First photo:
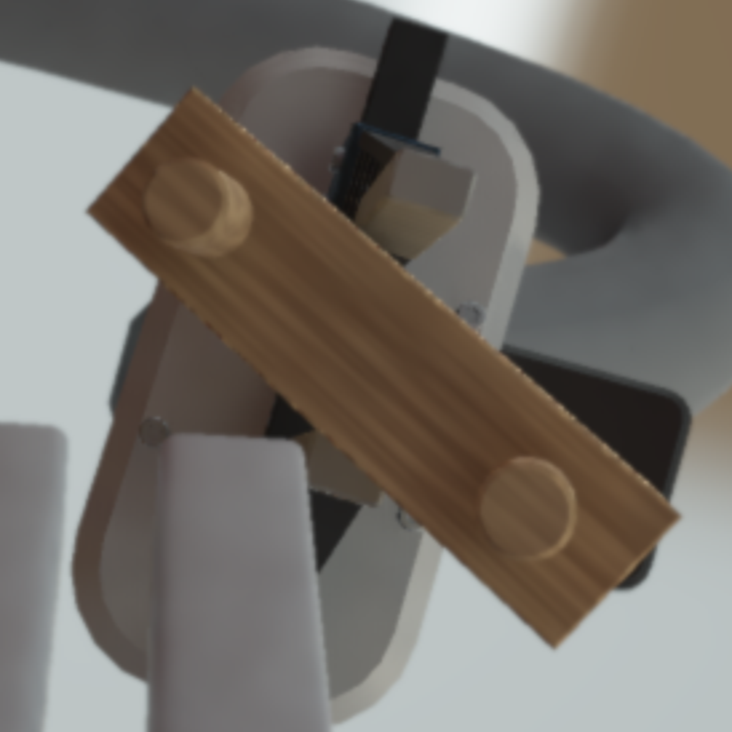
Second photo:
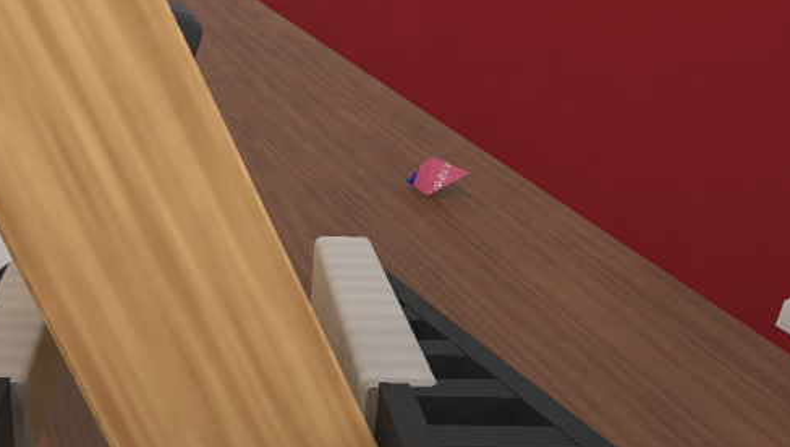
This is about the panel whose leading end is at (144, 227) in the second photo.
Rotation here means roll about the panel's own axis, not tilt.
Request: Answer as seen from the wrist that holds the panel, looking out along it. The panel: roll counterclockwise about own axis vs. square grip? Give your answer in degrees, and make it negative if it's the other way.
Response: 26
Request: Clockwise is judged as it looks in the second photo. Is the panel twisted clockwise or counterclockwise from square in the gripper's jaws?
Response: counterclockwise
